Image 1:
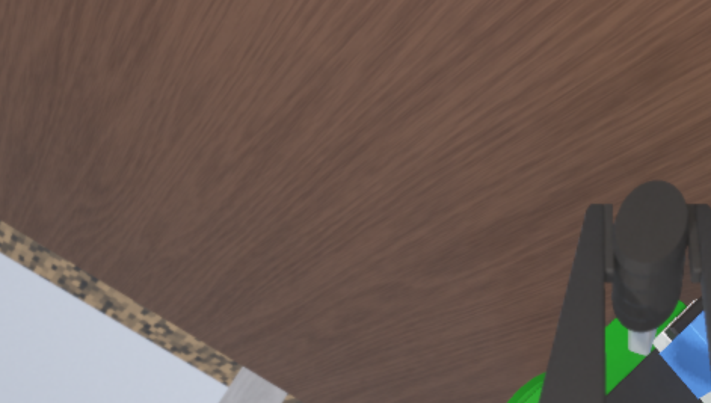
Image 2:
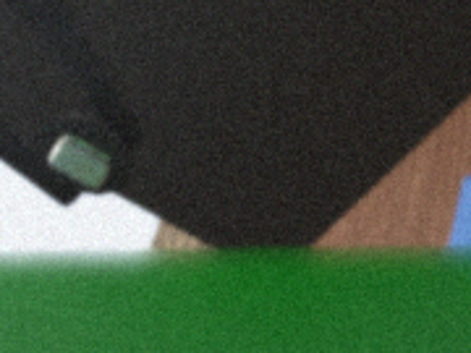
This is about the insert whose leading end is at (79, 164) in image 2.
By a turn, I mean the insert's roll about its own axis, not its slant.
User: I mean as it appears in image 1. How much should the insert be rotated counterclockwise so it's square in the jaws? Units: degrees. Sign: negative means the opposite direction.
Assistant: 18.6
